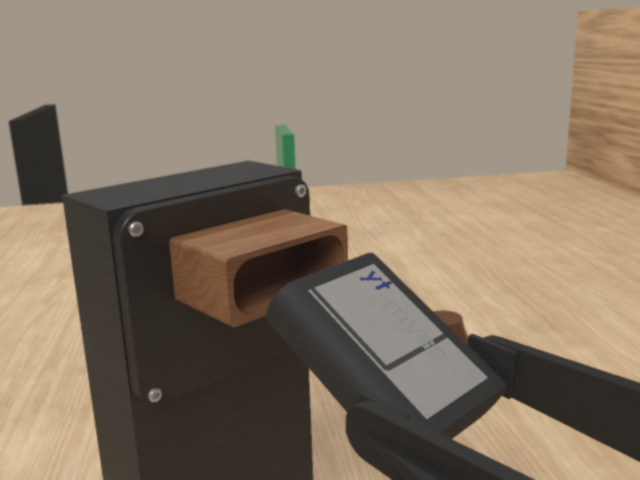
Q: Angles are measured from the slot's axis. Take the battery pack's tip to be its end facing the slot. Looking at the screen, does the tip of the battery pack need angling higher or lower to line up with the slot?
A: Lower
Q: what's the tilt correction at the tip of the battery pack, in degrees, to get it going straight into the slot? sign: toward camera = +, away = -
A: -18°
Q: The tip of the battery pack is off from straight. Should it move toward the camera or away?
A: away
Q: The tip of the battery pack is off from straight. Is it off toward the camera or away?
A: toward
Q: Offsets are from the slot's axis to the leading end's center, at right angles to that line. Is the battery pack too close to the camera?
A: No.
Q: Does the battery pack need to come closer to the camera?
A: Yes.
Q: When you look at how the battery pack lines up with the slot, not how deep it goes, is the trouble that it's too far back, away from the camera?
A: Yes
